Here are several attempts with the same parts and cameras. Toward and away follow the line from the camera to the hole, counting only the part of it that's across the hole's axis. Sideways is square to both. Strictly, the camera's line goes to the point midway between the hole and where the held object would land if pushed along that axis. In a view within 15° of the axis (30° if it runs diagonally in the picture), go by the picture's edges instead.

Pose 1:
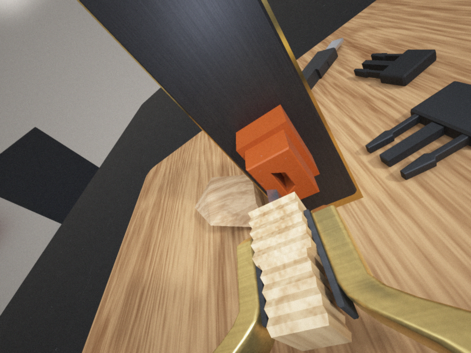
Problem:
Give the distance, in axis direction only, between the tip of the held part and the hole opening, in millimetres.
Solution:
2.9

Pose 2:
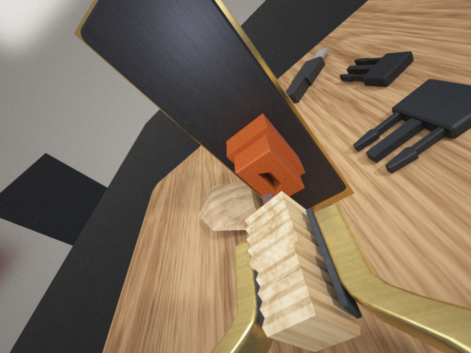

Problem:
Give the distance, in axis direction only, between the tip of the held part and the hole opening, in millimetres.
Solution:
8.7

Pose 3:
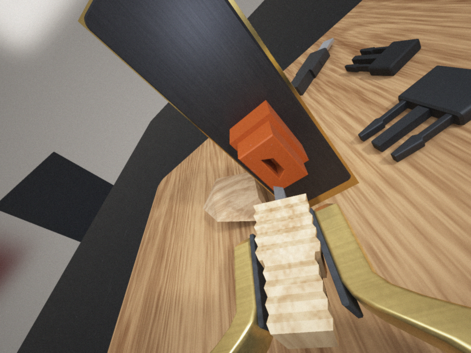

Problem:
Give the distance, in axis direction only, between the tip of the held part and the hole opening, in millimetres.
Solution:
11.8

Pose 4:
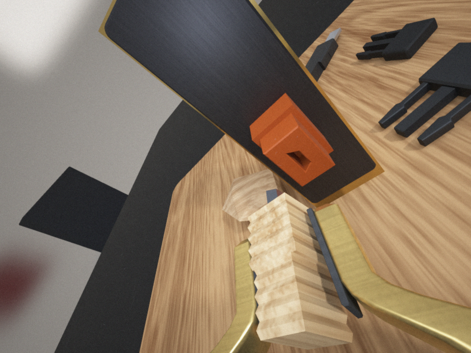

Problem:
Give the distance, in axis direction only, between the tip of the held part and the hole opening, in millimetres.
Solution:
11.8

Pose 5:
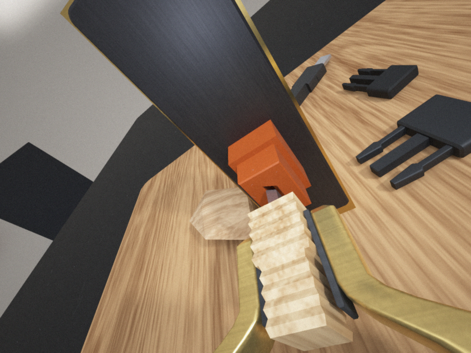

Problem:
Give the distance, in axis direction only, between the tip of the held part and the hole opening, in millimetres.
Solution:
0.8

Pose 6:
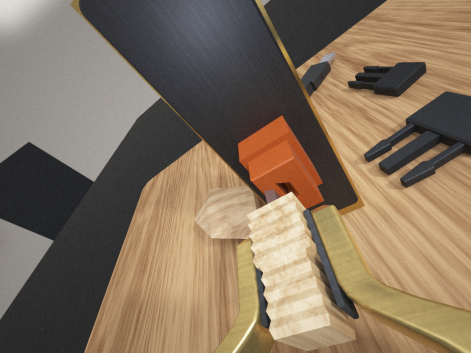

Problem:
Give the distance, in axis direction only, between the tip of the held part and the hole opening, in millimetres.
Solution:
0.2

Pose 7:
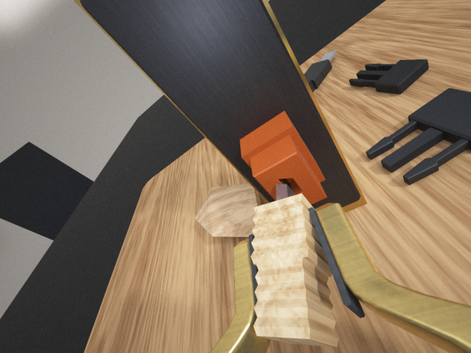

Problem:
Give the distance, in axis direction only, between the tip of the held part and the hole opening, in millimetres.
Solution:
0.7

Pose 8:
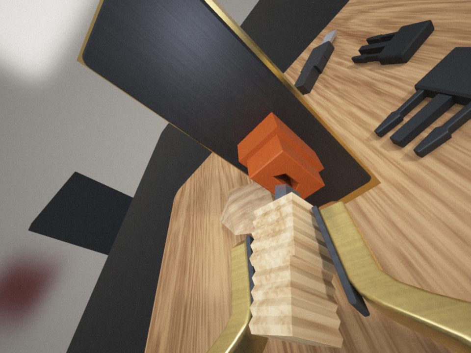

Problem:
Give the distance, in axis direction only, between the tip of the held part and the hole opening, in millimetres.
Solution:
5.8
